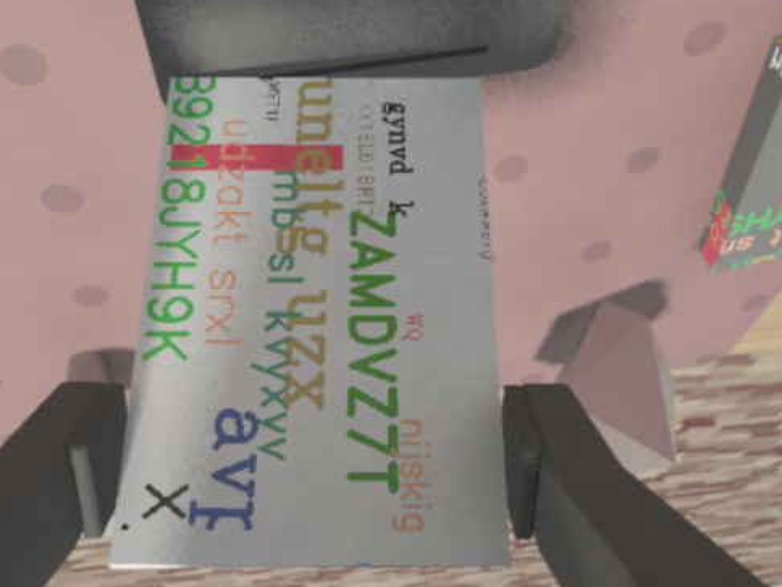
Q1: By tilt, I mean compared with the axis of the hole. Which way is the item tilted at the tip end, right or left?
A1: Right

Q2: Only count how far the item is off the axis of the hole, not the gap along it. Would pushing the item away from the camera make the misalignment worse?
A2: No

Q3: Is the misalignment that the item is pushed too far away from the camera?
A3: No

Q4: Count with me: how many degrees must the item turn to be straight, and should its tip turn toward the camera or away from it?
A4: 4 degrees, away from the camera.

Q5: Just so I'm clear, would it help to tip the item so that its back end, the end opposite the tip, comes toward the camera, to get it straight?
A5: Yes

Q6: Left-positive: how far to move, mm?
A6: -3.4 mm

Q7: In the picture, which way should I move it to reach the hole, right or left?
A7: right
